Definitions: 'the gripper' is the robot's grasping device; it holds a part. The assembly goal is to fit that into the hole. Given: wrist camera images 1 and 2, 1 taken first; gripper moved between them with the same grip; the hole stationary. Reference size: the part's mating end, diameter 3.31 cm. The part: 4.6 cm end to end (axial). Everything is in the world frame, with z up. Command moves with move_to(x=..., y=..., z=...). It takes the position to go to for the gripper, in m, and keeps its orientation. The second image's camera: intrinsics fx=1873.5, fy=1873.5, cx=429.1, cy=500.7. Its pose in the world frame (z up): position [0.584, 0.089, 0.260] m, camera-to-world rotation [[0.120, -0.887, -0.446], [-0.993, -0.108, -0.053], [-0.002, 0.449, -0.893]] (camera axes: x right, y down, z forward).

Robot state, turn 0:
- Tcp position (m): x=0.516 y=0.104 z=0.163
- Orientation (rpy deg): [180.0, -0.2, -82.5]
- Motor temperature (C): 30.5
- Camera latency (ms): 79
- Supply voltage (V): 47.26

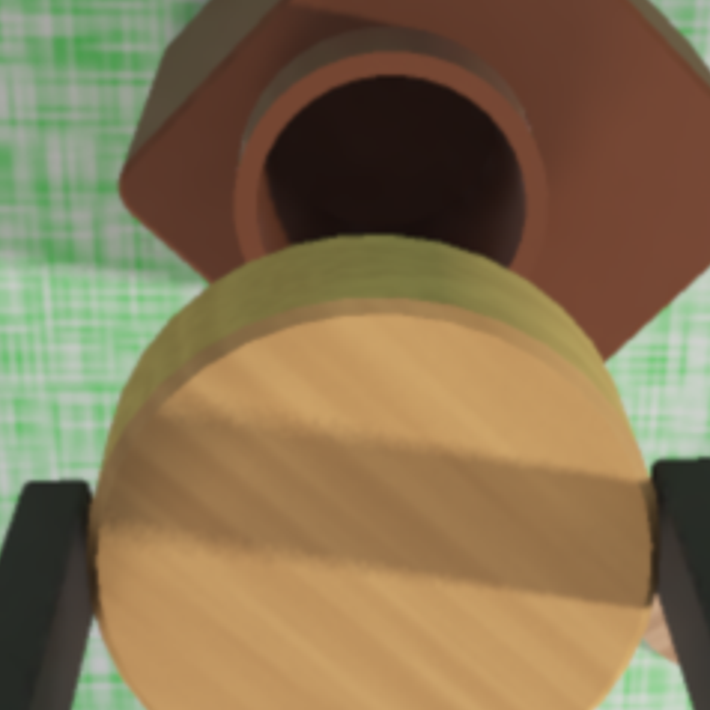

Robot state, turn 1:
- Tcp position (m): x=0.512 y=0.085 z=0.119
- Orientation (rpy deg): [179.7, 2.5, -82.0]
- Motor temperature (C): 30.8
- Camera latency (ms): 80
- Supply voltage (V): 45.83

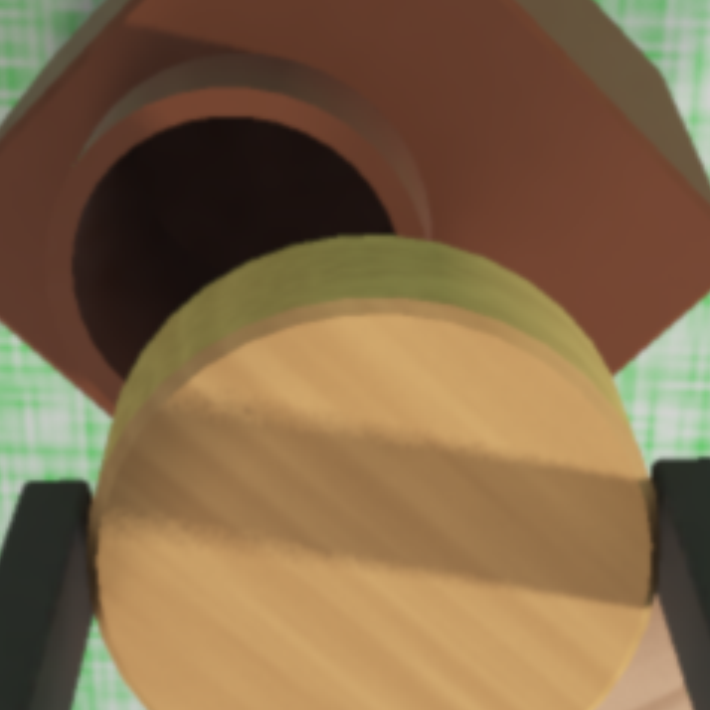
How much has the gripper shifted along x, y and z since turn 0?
x=-0.004 y=-0.019 z=-0.044
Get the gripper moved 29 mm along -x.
move_to(x=0.483, y=0.085, z=0.119)
